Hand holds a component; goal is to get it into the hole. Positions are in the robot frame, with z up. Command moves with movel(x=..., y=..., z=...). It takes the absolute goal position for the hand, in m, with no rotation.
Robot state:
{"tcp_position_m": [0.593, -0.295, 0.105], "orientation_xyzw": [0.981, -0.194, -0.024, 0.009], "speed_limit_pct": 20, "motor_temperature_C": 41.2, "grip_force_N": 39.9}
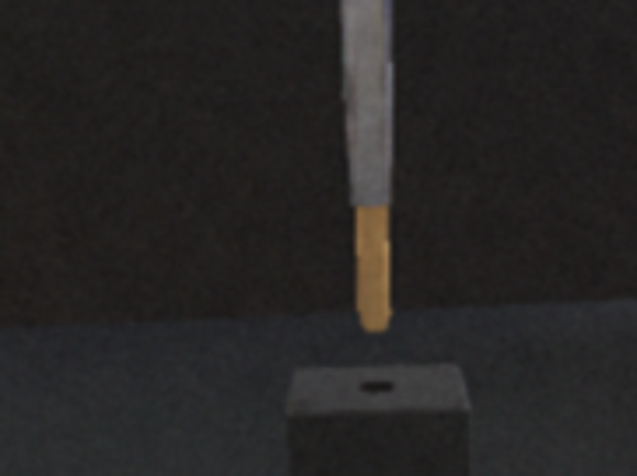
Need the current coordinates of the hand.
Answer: [0.593, -0.295, 0.105]
